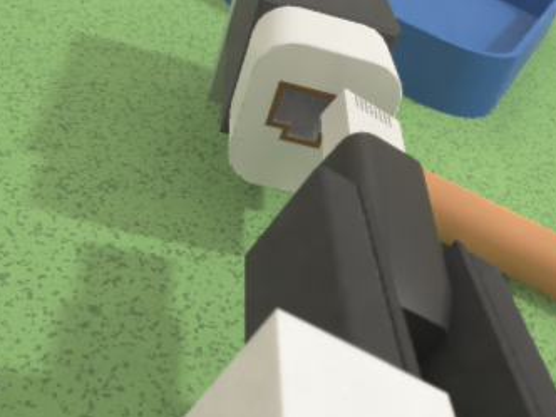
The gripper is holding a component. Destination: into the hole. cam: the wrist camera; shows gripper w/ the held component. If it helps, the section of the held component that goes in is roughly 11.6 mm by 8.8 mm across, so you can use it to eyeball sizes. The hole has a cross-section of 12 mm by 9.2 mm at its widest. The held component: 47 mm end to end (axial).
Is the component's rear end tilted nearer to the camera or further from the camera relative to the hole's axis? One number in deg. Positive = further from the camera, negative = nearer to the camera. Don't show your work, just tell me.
5
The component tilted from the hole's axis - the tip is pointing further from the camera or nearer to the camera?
nearer
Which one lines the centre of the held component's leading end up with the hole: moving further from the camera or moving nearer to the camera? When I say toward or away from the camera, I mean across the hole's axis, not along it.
further
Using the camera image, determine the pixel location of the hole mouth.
(310, 112)
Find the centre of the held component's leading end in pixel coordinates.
(359, 117)
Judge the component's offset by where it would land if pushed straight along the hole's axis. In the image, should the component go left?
Yes
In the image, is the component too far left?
No
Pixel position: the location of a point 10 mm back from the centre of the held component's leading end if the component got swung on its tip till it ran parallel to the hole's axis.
(367, 148)
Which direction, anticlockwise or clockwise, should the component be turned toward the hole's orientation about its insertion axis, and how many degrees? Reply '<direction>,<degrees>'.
anticlockwise,18
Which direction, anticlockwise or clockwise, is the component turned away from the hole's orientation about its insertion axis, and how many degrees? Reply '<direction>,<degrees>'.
clockwise,18
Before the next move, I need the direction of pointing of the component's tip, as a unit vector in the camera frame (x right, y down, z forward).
[0.00, -0.58, 0.81]
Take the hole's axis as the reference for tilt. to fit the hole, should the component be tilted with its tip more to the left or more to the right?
left
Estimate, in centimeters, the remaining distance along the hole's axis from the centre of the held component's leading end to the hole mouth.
0.68 cm
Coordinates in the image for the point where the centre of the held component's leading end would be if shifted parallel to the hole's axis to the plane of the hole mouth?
(355, 98)
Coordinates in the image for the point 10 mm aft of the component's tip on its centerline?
(364, 153)
